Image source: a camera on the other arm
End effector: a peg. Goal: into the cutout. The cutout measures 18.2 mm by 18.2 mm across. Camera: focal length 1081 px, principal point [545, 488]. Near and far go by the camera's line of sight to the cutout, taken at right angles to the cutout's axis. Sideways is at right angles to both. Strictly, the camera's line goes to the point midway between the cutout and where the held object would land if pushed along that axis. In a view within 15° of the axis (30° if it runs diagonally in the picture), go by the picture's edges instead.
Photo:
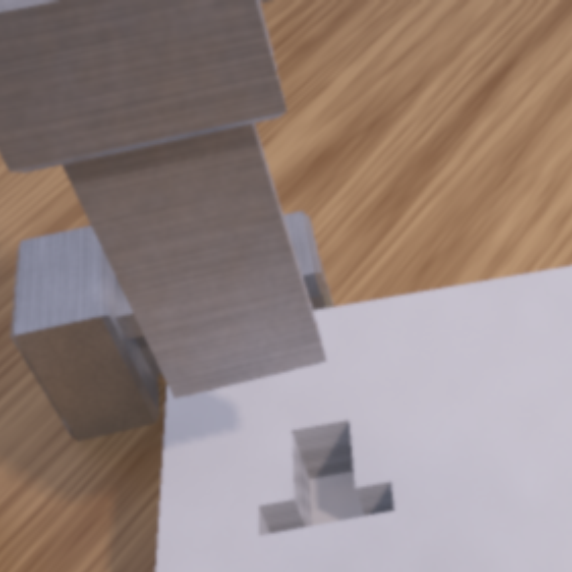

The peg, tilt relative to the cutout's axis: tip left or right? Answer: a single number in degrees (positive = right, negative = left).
0.0
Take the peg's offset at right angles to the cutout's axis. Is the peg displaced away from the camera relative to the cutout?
Yes
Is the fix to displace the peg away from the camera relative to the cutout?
No
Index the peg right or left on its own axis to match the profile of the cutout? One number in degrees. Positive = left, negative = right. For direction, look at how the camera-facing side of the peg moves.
5.7
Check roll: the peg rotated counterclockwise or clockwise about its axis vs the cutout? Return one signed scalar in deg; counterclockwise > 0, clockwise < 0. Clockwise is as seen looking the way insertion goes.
5.7
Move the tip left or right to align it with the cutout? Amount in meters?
right, 0.0033 m
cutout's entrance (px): [323, 472]
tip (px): [245, 336]
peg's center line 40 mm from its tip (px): [125, 23]
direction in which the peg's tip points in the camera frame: [0.07, 0.63, 0.77]
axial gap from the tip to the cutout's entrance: 0.0236 m
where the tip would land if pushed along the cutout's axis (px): [293, 461]
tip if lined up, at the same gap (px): [279, 347]
